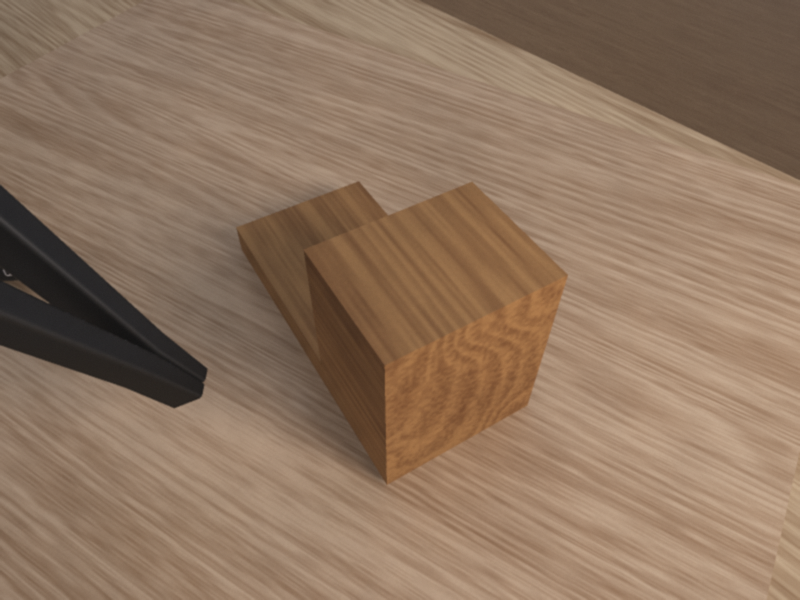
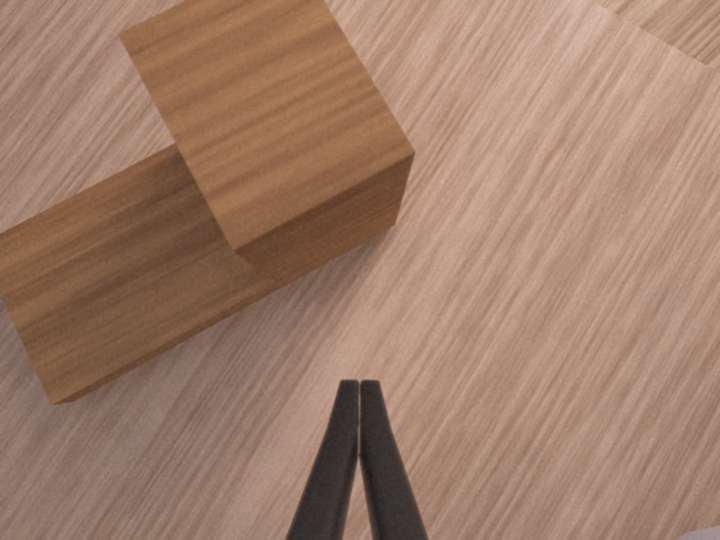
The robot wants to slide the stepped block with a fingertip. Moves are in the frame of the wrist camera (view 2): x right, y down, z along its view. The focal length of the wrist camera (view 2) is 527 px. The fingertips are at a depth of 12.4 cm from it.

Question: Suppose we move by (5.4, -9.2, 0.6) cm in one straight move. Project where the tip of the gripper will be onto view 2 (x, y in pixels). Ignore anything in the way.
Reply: (577, 16)

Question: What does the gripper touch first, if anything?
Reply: Nothing

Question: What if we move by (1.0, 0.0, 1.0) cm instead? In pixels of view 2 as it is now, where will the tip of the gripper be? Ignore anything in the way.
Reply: (398, 388)
